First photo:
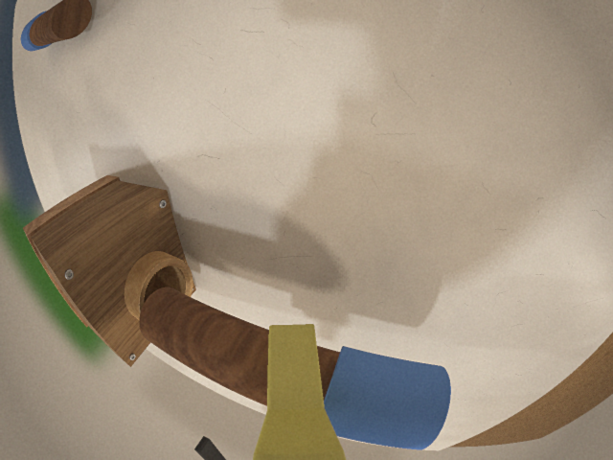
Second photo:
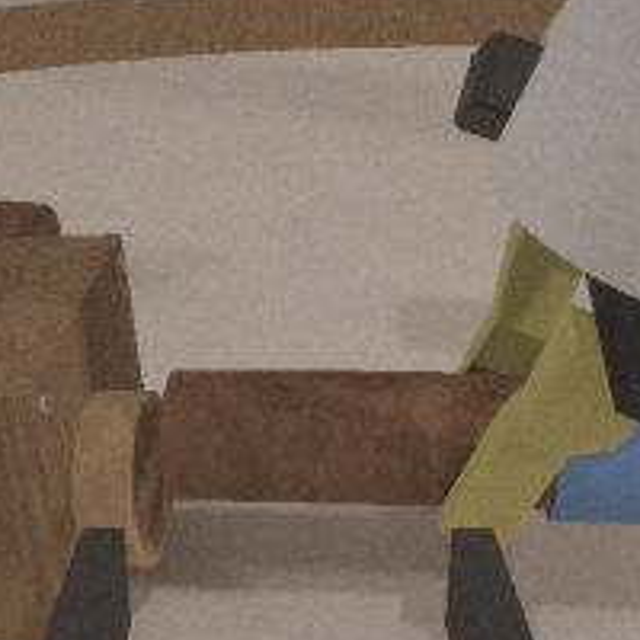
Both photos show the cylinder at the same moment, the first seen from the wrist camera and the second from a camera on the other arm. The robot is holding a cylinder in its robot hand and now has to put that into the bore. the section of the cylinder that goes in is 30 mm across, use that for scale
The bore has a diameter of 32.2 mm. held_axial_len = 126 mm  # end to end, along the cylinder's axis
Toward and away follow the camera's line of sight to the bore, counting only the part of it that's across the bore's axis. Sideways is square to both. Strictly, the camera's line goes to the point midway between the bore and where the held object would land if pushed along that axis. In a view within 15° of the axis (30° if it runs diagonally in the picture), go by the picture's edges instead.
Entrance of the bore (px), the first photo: (168, 295)
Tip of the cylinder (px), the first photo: (161, 315)
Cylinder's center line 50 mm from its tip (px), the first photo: (246, 358)
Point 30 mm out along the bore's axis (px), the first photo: (211, 317)
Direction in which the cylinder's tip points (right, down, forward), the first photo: [-0.94, -0.21, 0.26]
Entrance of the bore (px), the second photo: (153, 479)
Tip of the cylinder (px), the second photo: (175, 434)
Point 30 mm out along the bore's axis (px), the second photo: (279, 482)
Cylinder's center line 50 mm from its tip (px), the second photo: (395, 438)
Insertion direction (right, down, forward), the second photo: [-0.99, -0.04, 0.13]
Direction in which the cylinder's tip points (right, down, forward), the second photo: [-0.99, -0.03, 0.12]
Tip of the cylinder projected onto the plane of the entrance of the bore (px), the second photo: (147, 434)
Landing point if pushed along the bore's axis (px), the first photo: (153, 310)
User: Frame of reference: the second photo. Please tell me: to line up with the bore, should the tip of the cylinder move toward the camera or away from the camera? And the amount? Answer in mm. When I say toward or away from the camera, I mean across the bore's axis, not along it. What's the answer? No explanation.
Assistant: Away, 6.7 mm
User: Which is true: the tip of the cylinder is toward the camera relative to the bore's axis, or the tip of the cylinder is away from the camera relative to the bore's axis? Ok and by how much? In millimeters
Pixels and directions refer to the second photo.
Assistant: Toward, 6.7 mm
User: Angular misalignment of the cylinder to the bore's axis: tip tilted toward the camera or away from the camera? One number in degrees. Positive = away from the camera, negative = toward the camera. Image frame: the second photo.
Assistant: -1
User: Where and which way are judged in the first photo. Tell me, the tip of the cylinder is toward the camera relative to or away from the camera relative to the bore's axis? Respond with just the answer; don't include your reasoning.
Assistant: Toward
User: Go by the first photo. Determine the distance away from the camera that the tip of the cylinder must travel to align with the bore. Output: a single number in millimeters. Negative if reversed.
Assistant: +5.5
